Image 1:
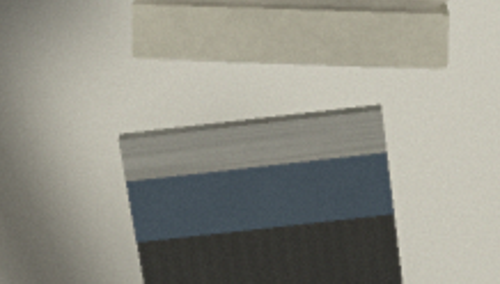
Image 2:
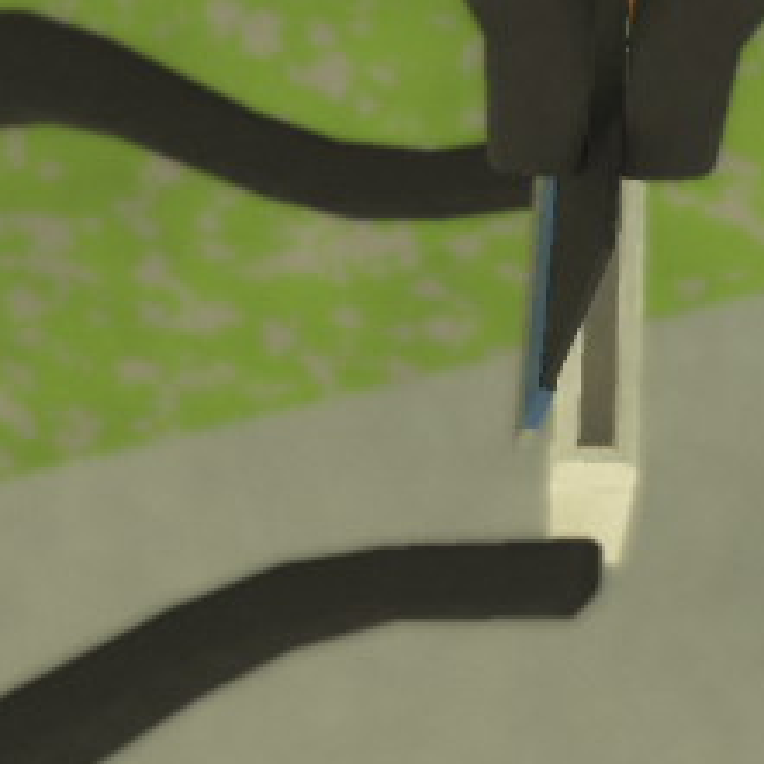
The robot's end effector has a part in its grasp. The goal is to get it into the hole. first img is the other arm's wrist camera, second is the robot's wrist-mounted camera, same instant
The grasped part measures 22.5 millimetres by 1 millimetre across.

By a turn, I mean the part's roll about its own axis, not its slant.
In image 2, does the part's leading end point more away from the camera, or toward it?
Away
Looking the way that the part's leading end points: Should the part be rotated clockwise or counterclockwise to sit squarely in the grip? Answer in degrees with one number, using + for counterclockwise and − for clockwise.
2
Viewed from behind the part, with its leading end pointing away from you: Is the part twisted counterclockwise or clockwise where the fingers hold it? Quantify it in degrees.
Clockwise, 2°
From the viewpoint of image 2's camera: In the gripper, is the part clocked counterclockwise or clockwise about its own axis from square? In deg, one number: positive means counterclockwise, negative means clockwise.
-2
